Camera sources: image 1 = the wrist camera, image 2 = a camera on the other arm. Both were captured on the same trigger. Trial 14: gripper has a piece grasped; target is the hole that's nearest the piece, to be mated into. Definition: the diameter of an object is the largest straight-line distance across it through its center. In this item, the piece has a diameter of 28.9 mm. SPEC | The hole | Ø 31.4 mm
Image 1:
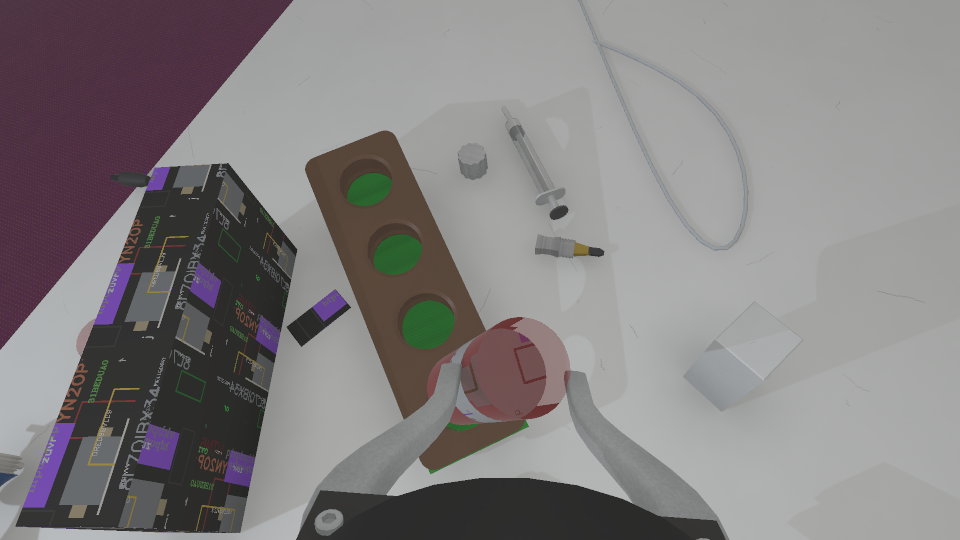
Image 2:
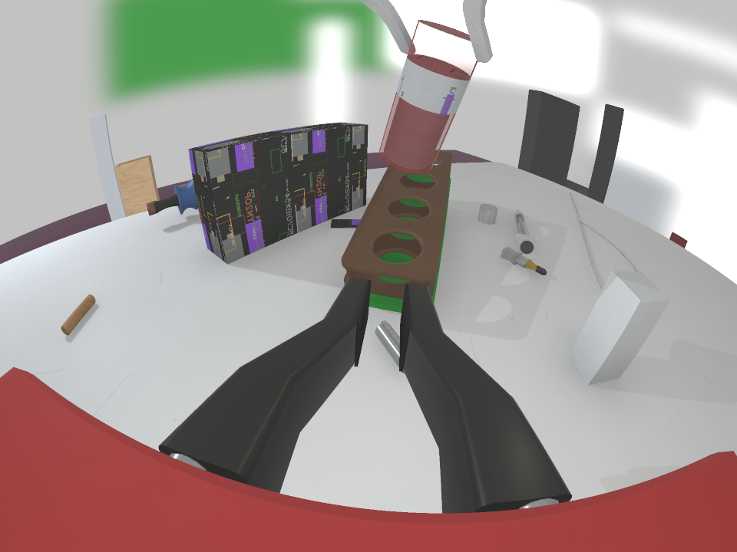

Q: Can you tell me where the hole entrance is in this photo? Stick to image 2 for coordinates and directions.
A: (397, 244)
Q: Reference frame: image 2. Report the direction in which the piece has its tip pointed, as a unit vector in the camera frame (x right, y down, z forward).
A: [-0.21, 0.55, 0.81]
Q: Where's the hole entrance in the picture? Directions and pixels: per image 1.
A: (459, 399)
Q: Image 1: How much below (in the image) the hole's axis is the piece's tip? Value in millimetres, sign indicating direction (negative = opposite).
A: -1
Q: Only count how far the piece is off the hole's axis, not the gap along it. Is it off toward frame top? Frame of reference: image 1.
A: Yes
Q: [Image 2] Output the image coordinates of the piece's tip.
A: (406, 157)
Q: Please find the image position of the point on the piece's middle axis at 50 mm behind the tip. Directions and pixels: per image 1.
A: (501, 374)
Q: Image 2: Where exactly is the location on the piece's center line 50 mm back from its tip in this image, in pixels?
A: (437, 70)
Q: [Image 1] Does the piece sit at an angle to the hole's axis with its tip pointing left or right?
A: Left
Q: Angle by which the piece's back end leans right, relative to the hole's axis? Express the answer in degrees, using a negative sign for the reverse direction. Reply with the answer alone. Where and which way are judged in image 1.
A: 17
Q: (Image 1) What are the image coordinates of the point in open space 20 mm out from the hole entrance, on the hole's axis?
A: (458, 397)
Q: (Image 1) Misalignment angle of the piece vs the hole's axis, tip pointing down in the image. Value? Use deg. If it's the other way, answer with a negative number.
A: 1
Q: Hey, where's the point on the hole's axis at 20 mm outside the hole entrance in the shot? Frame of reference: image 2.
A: (398, 218)
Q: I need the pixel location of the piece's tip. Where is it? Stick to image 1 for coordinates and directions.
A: (461, 388)
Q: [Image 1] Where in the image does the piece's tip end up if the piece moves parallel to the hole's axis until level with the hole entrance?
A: (465, 396)
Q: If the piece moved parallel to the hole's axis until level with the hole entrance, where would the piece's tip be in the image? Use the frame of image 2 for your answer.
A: (402, 245)
